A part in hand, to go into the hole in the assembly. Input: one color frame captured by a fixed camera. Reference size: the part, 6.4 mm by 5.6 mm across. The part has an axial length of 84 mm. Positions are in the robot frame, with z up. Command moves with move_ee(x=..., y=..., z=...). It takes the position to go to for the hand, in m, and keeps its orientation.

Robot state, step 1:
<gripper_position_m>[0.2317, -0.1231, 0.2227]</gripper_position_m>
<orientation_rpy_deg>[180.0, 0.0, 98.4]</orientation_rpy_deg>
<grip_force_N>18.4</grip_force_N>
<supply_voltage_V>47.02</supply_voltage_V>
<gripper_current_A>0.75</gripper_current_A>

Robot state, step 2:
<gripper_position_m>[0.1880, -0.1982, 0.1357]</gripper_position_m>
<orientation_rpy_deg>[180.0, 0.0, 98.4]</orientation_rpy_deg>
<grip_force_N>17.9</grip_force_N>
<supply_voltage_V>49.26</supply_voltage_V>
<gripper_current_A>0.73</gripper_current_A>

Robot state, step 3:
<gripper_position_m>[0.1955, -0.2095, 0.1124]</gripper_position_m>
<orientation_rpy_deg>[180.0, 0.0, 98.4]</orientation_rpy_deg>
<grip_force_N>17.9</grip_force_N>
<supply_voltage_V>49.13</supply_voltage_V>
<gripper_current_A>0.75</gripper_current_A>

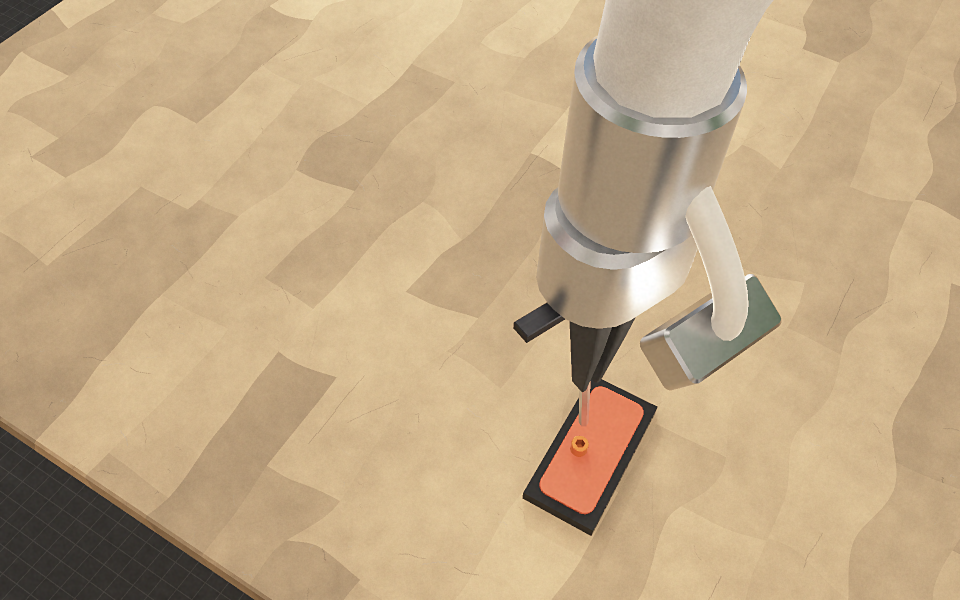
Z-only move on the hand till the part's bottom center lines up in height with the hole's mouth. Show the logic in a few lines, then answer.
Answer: Now at [0.1955, -0.2095, 0.1124]
Move by [0.0000, 0.0000, -0.0275]
x: 0.1955 + 0.0000 = 0.1955
y: -0.2095 + 0.0000 = -0.2095
z: 0.1124 - 0.0275 = 0.0849
So: move_ee(x=0.1955, y=-0.2095, z=0.0849)
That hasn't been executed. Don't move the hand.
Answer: move_ee(x=0.1955, y=-0.2095, z=0.1124)
